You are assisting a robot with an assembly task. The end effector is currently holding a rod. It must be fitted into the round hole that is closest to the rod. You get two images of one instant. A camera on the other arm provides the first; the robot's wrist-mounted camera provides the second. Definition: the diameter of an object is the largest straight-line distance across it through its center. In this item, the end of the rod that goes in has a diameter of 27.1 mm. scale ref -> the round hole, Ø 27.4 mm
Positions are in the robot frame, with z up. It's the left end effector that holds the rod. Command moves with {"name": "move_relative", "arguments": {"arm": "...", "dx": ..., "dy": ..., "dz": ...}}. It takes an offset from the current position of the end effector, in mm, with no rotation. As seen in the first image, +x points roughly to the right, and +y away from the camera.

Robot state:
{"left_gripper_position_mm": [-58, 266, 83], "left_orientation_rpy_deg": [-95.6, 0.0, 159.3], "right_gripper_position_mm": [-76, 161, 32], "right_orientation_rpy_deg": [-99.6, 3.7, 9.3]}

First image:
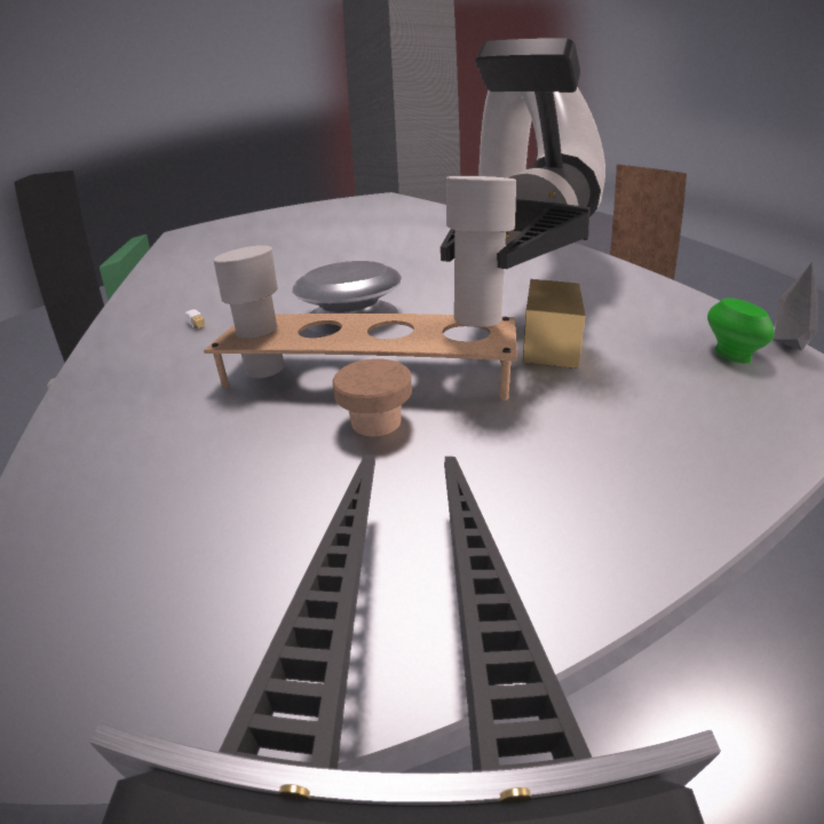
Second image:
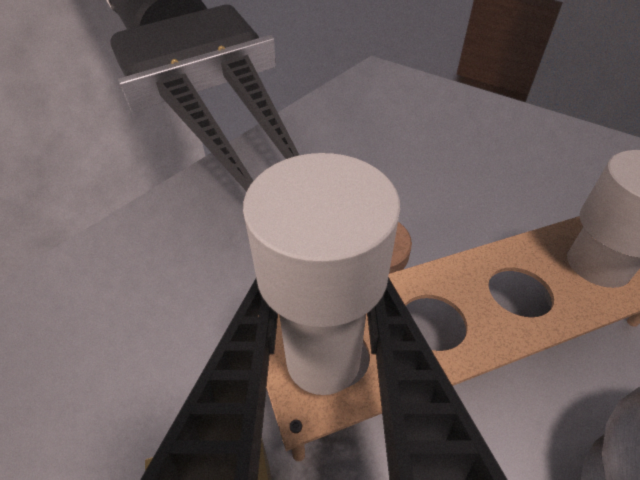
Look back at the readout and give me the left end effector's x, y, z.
[-58, 266, 83]
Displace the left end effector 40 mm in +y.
{"name": "move_relative", "arguments": {"arm": "left", "dx": 0, "dy": 40, "dz": 0}}
